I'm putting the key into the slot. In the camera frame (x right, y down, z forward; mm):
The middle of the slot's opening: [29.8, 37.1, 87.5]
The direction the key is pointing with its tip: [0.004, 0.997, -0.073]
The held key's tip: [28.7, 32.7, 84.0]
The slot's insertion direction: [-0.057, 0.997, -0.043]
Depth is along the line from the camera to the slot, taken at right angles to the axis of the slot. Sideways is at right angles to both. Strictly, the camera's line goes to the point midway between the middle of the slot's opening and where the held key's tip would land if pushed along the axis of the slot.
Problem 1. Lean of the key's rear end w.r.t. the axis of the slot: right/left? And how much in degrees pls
left, 4°
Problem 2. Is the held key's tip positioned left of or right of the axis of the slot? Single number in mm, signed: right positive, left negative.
0.0
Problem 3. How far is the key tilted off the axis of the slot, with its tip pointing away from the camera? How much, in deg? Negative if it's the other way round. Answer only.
0
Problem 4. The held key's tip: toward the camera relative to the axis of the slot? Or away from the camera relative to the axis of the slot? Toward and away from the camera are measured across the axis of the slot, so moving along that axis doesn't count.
toward
